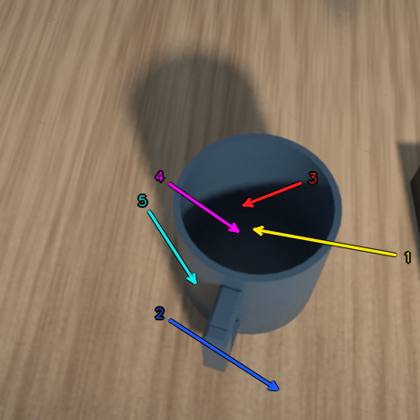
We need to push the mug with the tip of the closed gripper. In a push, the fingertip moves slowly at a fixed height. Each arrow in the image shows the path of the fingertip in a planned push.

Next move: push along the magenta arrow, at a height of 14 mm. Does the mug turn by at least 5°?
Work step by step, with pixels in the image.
The push goes from [169, 184] to [237, 231].
In the image, it goes mostly right.
The center of mass is at [249, 254]. Projected to the push's height, it's at [247, 268].
The push's line passes above the center of mass.
Pushing right, above the center of mass, turns it clockwise.
Answer: Yes.
